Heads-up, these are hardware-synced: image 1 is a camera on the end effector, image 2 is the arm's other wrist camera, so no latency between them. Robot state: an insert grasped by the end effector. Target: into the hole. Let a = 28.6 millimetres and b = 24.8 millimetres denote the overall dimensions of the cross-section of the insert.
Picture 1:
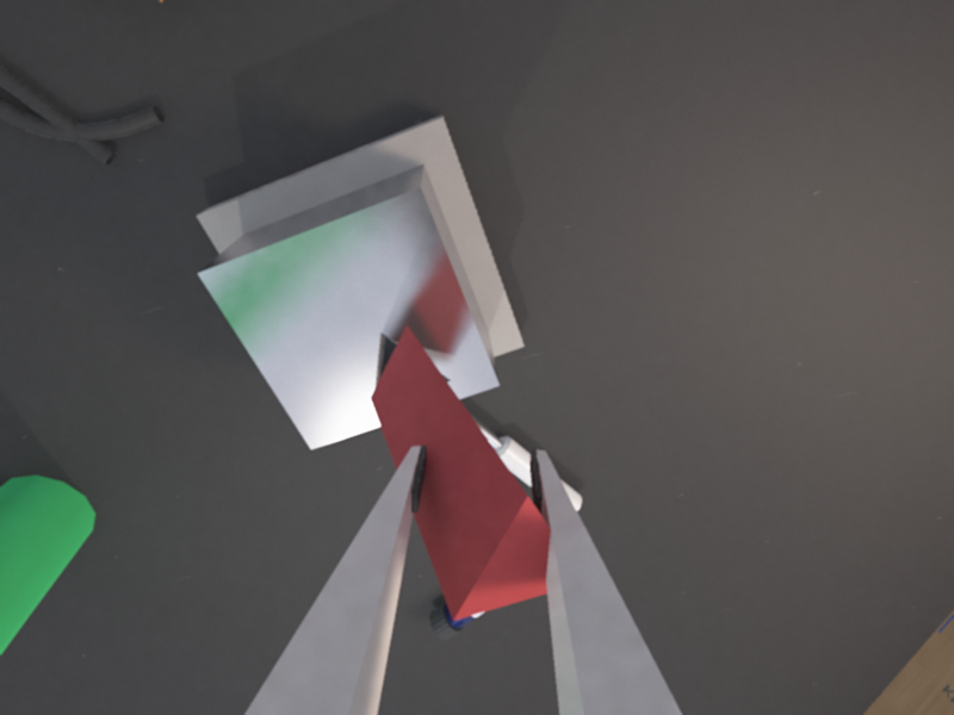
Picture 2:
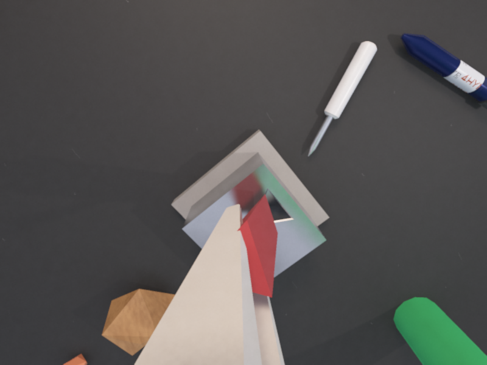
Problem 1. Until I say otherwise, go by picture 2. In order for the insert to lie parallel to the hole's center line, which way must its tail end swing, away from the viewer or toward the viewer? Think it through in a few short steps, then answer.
Tip at [260, 216]
50 mm back along its center line: [252, 233]
If it were straight, that would be at [268, 254]
The difference has a component of 22.6 px toward the viewer
At about 1.71 px/mm, that's 22.6 / 1.71 = 13.2 mm
Its tail end leans asin(13.2 / 50) = 15° that way, so its tip points away from the viewer
So: Away
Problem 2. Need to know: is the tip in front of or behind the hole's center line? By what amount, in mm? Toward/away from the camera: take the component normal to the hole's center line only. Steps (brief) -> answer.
Picture 2: tip at [260, 216], hole at [271, 211]
Picture 1: tip at [409, 370], hole at [401, 374]
Let g be the gap along the axis, d the offset away from picture 2's camera, and s the offset to the right in picture 2
s ≈ -8.5 mm
In picture 2 it looks 1.3 mm out along the axis: 0.4 g + 0.92 d + 0.05 s = 1.3
In picture 1 it looks -1.7 mm out along the axis: 0.5 g + 0.08 d + 0.86 s = -1.7
Solving: g = 11.7 mm, d = -3.2 mm
So: 3.2 mm in front
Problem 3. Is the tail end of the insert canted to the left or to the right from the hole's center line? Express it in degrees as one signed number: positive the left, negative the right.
6
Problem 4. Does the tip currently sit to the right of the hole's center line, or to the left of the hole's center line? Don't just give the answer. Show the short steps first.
Tip at [260, 216], hole at [271, 211]
Gap along the axis ≈ 11.9 mm
Pushed straight in, it lands at [258, 210]
Its miss has a component of 11.5 px to the left
Scale that way ≈ 1.35 px/mm
Offset = 11.5 / 1.35 = 8.5 mm
So: Left
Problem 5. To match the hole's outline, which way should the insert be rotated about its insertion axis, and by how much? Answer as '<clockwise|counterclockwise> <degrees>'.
counterclockwise 21
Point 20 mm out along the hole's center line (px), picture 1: [398, 403]
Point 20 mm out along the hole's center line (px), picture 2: [274, 222]
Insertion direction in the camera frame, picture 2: [-0.03, -0.28, 0.96]
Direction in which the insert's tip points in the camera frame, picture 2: [0.14, -0.05, 0.99]
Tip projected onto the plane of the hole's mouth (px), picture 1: [411, 354]
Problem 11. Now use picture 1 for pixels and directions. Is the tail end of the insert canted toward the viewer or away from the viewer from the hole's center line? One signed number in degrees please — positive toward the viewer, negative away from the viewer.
8
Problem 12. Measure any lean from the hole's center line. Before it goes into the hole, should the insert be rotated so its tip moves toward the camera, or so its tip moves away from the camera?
It should be rotated so its tip moves toward the camera.
